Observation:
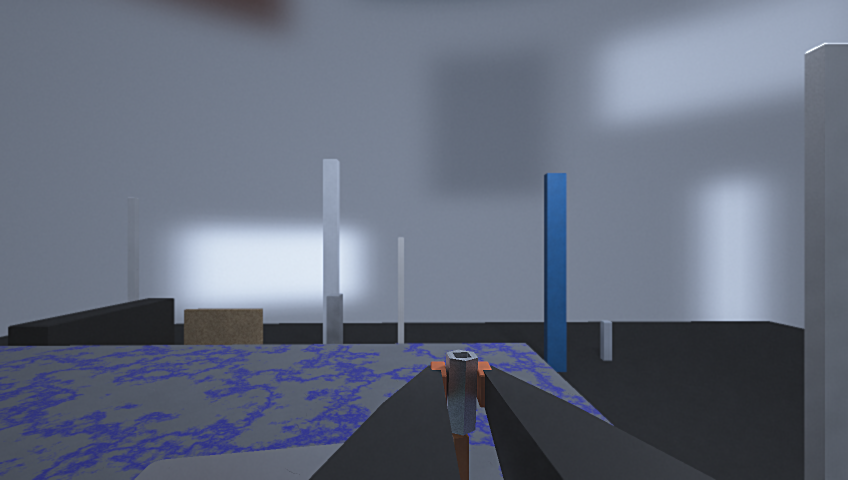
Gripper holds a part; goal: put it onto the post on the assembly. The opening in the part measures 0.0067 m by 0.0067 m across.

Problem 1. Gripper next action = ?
Tilt the part's top 2° left and 2° away from the camera, pivoting on its bottom. Twist it 3° counterclockwise, as seen from its top. Then push it straight on.
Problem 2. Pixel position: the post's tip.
x=459, y=433
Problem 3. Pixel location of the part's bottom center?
x=459, y=426
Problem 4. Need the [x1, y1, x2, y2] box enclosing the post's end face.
[450, 429, 469, 438]
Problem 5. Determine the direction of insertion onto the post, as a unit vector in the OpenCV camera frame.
[0.00, 1.00, 0.00]
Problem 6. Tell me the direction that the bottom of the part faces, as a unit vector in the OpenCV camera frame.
[-0.03, 1.00, 0.04]
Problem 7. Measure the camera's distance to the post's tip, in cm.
17.3 cm
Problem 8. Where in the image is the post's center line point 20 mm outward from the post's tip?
x=459, y=386
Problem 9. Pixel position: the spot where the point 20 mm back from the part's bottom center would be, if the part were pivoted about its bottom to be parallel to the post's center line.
x=459, y=379
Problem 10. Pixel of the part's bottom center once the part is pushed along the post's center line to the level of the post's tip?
x=459, y=433
